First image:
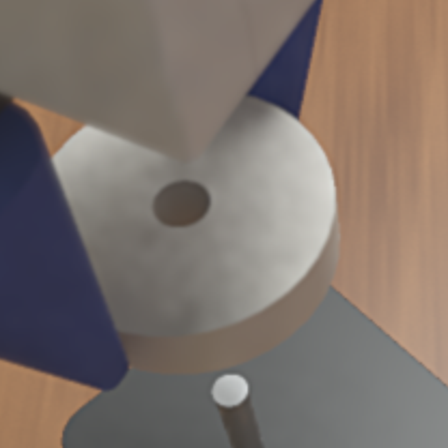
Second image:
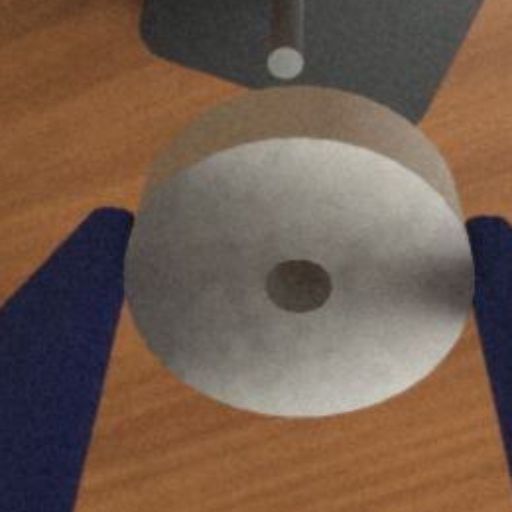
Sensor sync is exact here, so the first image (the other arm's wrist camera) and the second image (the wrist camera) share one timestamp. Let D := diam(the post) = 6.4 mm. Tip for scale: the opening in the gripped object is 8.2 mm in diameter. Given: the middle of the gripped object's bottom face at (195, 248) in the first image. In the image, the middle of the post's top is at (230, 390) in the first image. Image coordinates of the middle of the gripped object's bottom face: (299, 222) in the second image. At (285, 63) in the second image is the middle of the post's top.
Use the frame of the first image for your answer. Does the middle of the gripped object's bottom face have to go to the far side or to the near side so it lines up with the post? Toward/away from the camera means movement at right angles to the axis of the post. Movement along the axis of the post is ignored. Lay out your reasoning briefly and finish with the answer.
The first image: leading end at (195, 248), post at (230, 390)
The second image: leading end at (299, 222), post at (285, 63)
Let g be the gap along the axis, d the offset away from the first image's camera, and s the offset to the right in the first image
s ≈ 1.5 mm
In the first image it looks 21.7 mm out along the axis: 0.48 g + 0.88 d - 0.01 s = 21.7
In the second image it looks 20.8 mm out along the axis: 0.53 g - 0.61 d + 0.59 s = 20.8
Solving: g = 40.5 mm, d = 2.6 mm
Answer: near side
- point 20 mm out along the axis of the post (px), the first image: (212, 334)
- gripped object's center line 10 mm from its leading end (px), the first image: (182, 207)
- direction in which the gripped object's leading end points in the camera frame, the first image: [0.04, 0.50, 0.86]
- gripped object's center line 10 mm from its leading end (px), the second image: (298, 280)
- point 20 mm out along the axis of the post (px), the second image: (282, 131)
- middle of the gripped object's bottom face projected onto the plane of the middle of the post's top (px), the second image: (301, 60)
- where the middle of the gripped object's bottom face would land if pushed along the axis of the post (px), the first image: (234, 375)
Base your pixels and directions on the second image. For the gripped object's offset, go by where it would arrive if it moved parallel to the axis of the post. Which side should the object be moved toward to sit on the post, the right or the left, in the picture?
left
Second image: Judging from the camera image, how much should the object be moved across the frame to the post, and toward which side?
2.9 mm toward the left
